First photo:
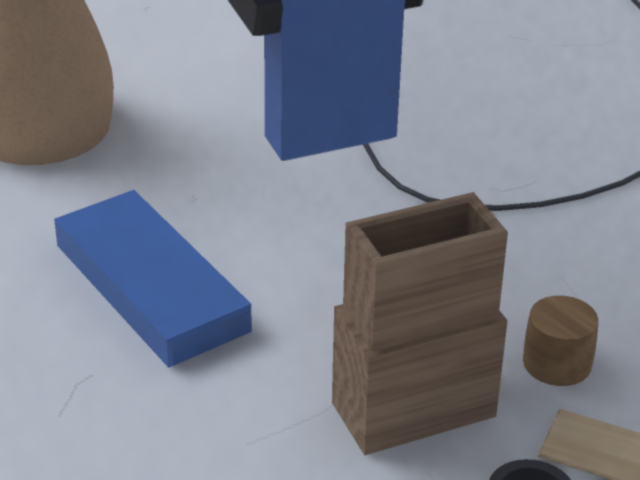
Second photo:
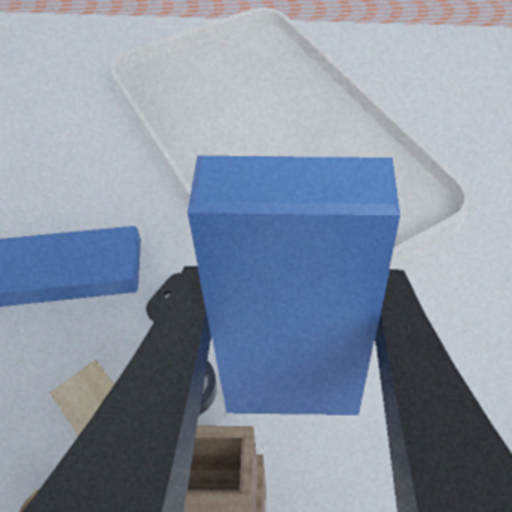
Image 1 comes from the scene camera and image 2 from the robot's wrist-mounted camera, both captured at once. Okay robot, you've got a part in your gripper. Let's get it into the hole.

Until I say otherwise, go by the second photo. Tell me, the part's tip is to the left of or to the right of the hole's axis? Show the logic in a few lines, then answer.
Tip at (293, 392), hole at (181, 462)
Gap along the axis ≈ 39.7 mm
Pushed straight in, it lands at (292, 446)
Its miss has a component of 111.9 px to the right
Scale that way ≈ 3.45 px/mm
Offset = 111.9 / 3.45 = 32.4 mm
Answer: right
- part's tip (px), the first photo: (330, 140)
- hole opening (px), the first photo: (426, 226)
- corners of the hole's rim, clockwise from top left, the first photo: (360, 225), (469, 199), (492, 226), (382, 254)
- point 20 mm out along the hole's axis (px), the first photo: (430, 168)
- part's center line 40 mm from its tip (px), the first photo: (334, 2)
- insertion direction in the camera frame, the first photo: [-0.01, 0.80, 0.60]
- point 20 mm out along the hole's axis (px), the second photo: (172, 437)
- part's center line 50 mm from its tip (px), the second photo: (293, 285)
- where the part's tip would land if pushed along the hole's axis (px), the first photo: (328, 260)

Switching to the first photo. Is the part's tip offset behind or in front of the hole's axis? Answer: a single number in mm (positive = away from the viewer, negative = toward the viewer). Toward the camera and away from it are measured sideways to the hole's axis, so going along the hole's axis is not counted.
-18.2

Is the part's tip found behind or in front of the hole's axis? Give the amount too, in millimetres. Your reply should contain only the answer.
in front, 18.2 mm

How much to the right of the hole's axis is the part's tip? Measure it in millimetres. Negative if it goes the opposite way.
-27.1

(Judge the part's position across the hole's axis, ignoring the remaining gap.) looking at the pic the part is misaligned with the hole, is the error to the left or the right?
to the left
